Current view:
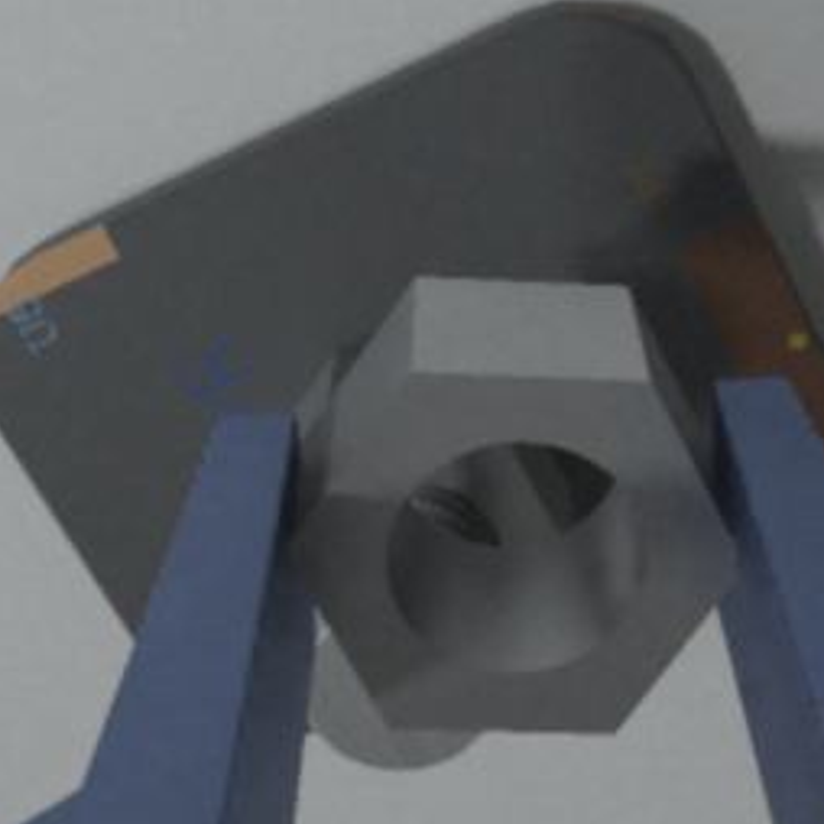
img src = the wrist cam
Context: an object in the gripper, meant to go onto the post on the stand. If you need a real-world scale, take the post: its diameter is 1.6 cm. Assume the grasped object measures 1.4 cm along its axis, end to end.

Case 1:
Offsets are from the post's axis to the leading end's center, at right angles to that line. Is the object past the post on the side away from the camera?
No

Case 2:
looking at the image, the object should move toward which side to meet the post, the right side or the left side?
the left side
